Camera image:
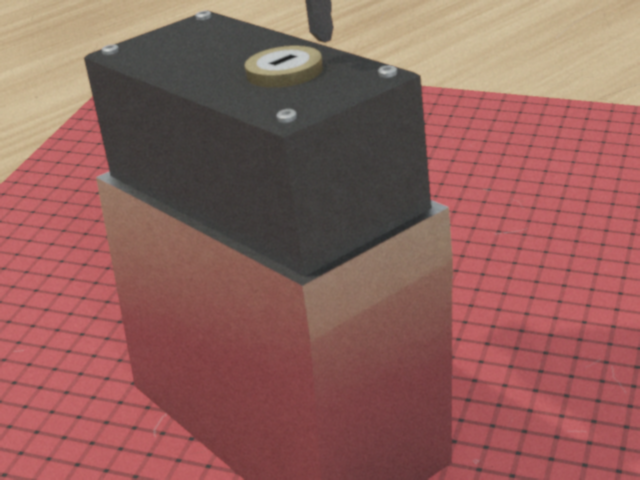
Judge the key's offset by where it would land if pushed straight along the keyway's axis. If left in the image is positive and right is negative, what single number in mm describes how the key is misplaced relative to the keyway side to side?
-11 mm

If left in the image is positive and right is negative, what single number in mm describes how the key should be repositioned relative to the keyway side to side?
+11 mm

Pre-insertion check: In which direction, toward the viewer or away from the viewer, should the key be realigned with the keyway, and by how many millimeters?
Toward the viewer, 5 mm

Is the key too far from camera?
Yes
